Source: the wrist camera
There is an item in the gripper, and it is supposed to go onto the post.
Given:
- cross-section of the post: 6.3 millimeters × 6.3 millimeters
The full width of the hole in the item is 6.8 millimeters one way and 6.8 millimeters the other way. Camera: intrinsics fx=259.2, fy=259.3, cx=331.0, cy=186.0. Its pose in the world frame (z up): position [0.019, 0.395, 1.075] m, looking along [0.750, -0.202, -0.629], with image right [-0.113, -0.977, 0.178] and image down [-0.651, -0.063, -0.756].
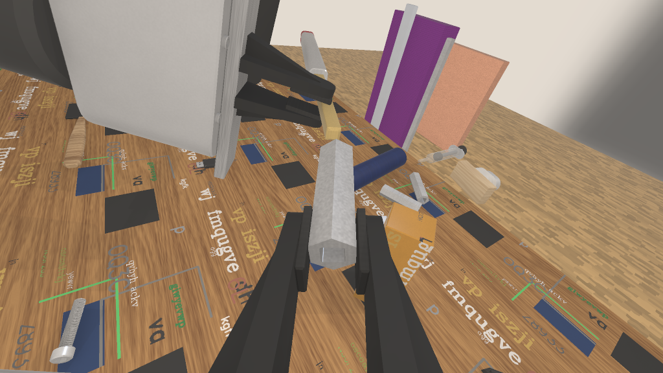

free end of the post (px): [333, 135]
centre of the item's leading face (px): [336, 154]
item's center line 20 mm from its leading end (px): [335, 186]
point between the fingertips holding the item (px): [334, 219]
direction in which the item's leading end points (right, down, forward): [0.04, -0.66, 0.75]
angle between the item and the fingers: 0°
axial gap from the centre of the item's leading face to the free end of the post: 11.6 mm
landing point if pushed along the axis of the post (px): [332, 139]
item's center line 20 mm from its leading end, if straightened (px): [345, 186]

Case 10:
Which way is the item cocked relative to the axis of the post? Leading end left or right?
right

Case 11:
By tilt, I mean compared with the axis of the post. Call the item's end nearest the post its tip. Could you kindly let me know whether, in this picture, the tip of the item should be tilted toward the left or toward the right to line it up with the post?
The tip should be tilted toward the left.

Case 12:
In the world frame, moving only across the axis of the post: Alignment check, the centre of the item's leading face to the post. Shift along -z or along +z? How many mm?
2.0 mm +z

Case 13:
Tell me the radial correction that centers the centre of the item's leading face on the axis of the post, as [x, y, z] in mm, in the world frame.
[0.0, 0.0, 2.0]

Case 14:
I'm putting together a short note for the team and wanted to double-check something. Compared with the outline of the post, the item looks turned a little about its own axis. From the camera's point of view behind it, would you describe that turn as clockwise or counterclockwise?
Counterclockwise

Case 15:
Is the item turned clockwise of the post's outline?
No.

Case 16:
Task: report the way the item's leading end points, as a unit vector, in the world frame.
[0.99, -0.15, 0.04]

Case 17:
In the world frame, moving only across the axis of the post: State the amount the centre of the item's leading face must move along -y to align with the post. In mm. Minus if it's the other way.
0.0

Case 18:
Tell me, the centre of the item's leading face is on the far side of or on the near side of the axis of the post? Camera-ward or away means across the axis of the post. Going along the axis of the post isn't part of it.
far side

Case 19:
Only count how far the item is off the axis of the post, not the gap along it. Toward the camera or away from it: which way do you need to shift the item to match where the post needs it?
Toward

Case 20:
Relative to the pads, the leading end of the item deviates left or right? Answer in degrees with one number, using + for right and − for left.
0

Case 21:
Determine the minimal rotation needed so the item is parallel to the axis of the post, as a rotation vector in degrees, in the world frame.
[0, 2, 10]
